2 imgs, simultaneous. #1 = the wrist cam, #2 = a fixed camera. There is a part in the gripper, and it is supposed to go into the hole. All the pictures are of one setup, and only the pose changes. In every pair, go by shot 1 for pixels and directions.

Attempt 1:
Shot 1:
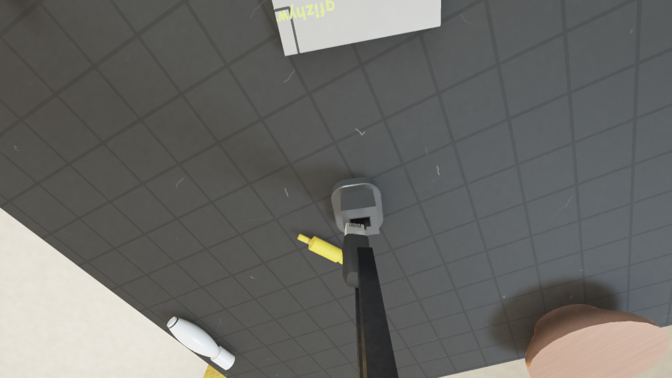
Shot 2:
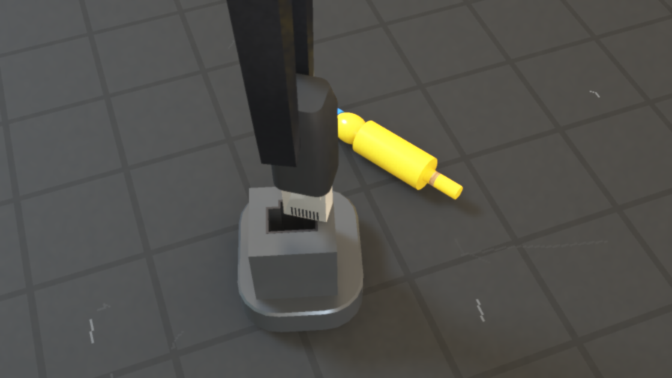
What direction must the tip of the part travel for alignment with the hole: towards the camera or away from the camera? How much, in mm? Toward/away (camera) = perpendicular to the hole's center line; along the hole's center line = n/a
3.3 mm towards
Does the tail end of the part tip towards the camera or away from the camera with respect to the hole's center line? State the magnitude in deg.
0 degrees
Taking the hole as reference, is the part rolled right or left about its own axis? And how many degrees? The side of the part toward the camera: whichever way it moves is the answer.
18 degrees right
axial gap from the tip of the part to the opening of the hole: 0.1 mm

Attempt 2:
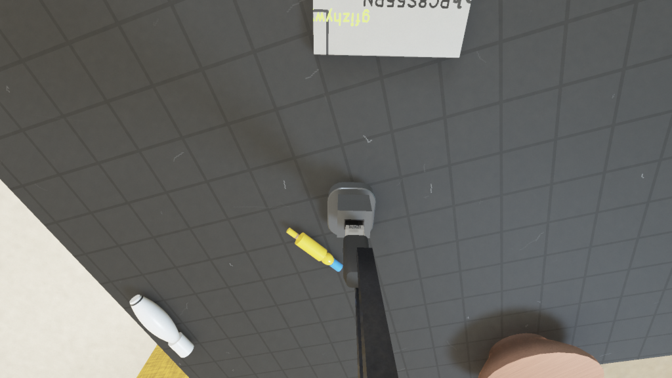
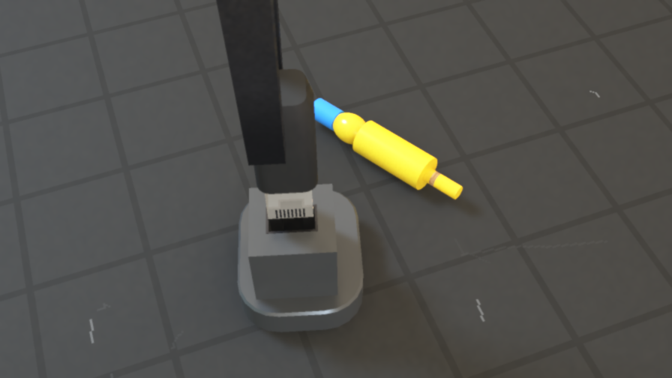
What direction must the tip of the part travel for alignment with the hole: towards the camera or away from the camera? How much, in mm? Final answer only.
0.0 mm
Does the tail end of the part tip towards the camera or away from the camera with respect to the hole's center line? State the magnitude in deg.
0 degrees
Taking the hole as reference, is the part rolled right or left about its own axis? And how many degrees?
0 degrees
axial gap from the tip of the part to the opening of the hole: 5.0 mm
